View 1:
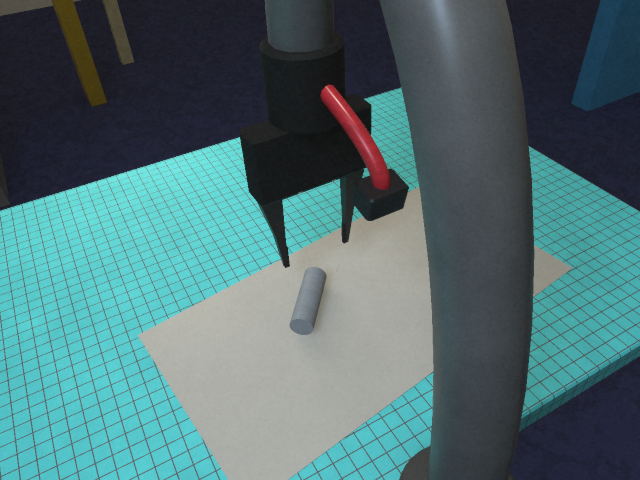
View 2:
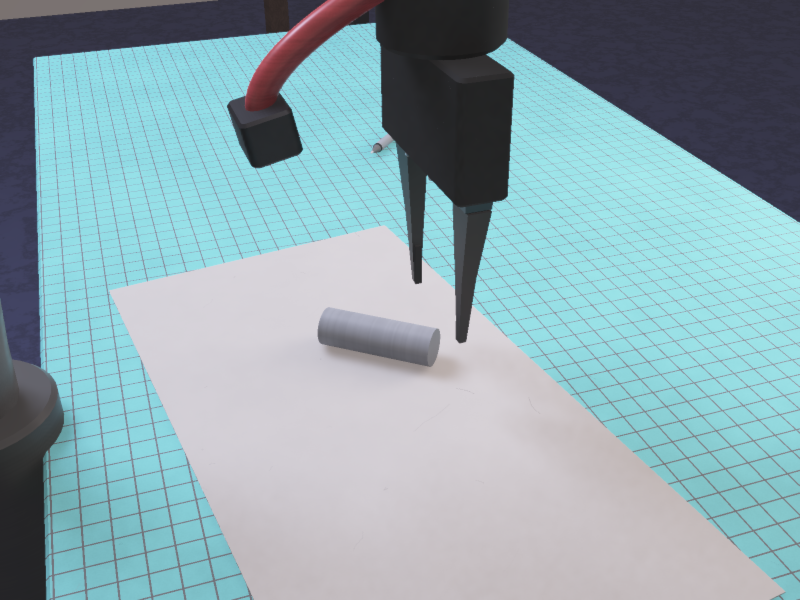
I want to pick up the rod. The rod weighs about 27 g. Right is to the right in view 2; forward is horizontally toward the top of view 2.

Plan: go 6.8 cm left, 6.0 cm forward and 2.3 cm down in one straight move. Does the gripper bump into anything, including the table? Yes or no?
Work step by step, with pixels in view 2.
Path of the gripper's tip: (437, 310) to (328, 291)
Height above the table: 4.0 cm to 1.7 cm
After 6.7 cm, a finger hits the rod at (376, 321).
Answer: Yes
